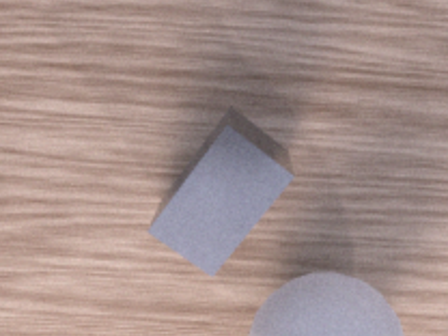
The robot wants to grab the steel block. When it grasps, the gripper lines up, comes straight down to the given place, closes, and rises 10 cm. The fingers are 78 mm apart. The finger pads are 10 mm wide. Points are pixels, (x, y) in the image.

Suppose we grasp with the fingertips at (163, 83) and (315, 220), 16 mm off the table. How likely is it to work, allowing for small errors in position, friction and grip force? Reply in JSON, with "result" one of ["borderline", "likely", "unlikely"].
{"result": "likely"}
